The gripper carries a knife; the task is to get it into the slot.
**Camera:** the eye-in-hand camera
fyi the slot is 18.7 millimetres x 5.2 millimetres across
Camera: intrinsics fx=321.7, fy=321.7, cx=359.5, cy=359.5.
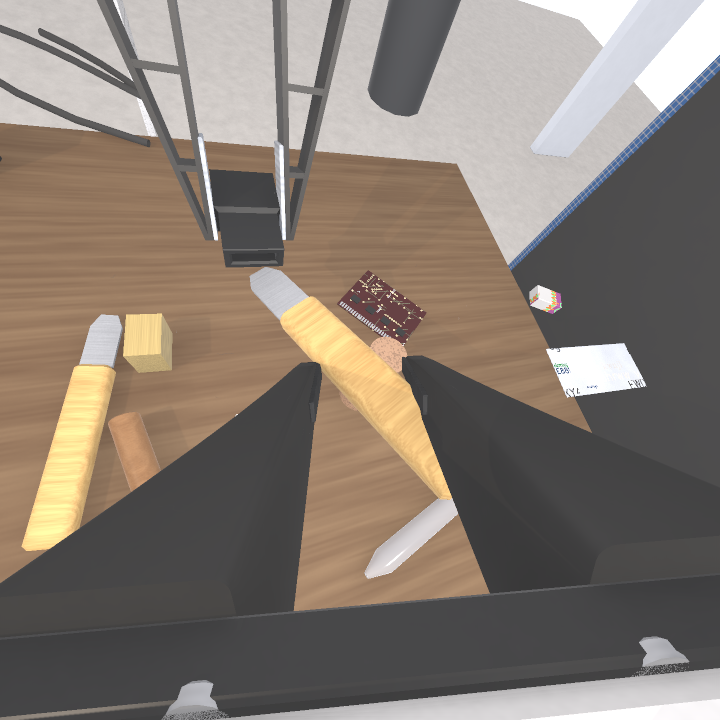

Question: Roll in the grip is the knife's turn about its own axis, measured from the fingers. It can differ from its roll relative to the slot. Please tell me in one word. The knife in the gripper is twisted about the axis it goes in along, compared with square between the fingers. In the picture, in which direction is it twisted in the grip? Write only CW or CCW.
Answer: CCW
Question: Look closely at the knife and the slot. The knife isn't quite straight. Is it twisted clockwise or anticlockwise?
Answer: anticlockwise
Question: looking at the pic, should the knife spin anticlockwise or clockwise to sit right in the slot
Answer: clockwise
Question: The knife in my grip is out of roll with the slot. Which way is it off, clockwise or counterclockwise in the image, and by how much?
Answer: Counterclockwise, by 14°.
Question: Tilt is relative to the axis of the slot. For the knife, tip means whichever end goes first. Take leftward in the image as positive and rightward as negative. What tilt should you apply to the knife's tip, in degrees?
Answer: -23°
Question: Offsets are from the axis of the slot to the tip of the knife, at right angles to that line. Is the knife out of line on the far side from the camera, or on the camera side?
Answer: On the far side from the camera, 4 mm.
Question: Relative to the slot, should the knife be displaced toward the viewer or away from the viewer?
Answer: Toward the viewer
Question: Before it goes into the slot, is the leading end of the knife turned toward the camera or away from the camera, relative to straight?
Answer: away
